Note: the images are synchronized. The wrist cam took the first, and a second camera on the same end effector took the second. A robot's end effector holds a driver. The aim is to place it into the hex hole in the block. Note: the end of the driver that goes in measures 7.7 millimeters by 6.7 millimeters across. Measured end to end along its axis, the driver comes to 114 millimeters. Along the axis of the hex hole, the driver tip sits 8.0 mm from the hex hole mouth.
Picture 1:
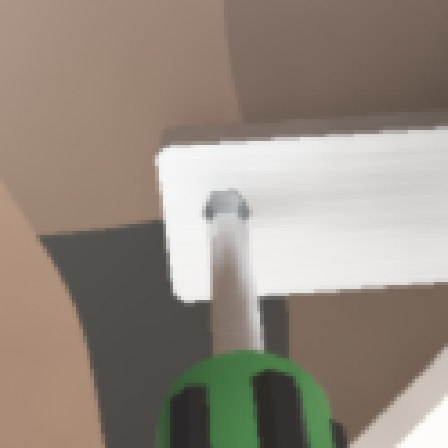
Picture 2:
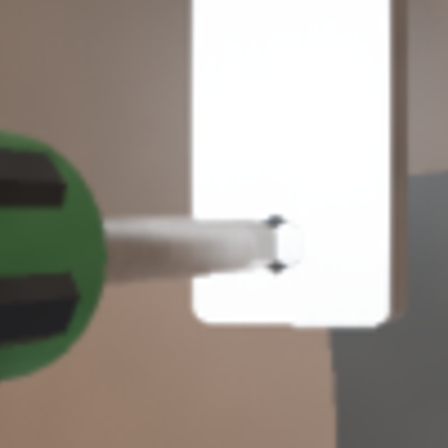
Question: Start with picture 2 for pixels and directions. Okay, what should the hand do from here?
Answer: It's lined up and straight, so slide it straight in.
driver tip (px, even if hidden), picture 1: x=227, y=229
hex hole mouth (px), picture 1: x=225, y=213
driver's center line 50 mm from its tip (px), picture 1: x=239, y=358
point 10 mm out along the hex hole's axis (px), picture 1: x=227, y=233
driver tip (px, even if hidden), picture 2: x=256, y=245
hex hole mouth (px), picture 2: x=275, y=244
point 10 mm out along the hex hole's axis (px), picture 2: x=251, y=245
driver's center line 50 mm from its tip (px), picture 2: x=92, y=251
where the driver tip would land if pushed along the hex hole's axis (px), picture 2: x=275, y=244
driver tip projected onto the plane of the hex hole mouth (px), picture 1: x=225, y=213
